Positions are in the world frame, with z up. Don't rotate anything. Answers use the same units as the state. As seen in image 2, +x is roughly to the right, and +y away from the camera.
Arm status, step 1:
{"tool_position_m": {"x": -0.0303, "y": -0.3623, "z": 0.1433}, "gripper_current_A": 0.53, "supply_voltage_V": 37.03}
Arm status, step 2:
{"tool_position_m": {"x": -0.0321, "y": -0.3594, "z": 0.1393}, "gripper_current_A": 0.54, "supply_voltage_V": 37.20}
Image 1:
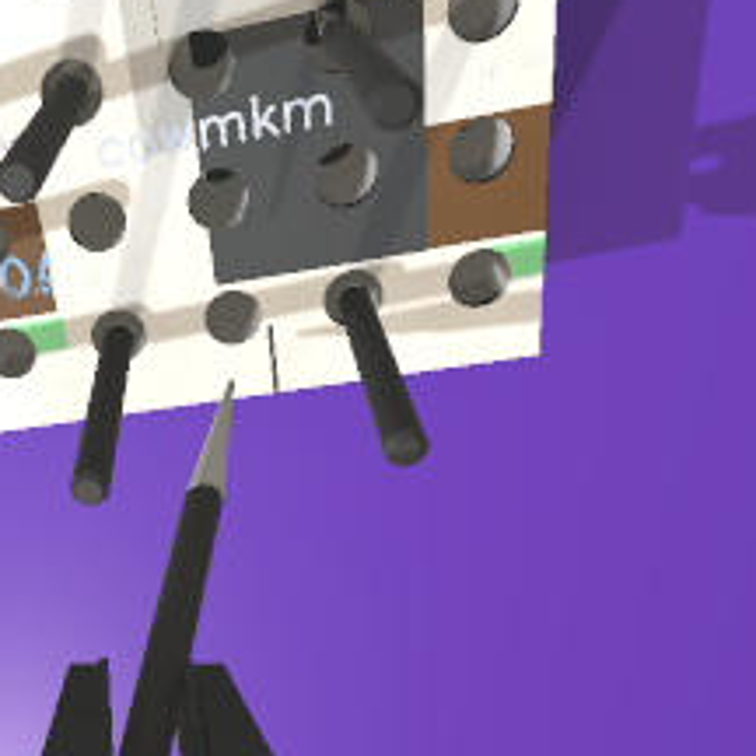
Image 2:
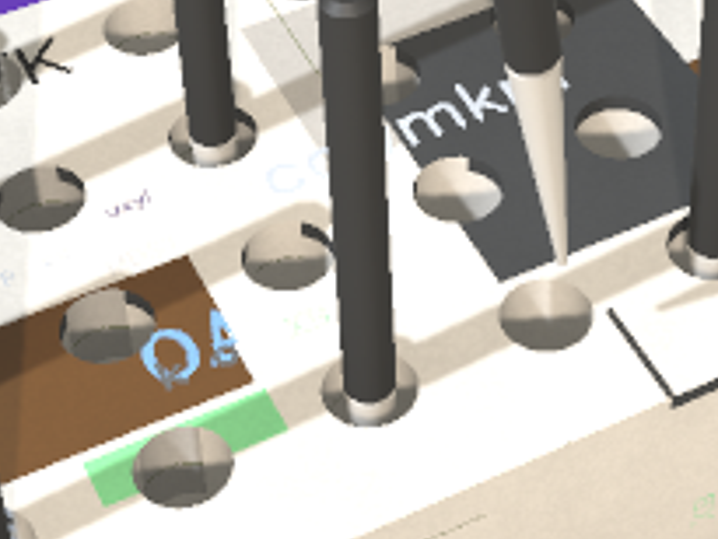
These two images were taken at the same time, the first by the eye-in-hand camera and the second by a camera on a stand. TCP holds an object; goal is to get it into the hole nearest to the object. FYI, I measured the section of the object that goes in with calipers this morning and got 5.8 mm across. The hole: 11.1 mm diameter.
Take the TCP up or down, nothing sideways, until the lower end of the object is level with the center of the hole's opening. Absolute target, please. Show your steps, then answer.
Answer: Now at {"x": -0.0321, "y": -0.3594, "z": 0.1393}
Move by {"x": 0.0000, "y": 0.0000, "z": -0.0161}
x: -0.0321 + 0.0000 = -0.0321
y: -0.3594 + 0.0000 = -0.3594
z: 0.1393 - 0.0161 = 0.1232
Answer: {"x": -0.0321, "y": -0.3594, "z": 0.1232}
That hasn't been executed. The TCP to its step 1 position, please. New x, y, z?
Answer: {"x": -0.0303, "y": -0.3623, "z": 0.1433}
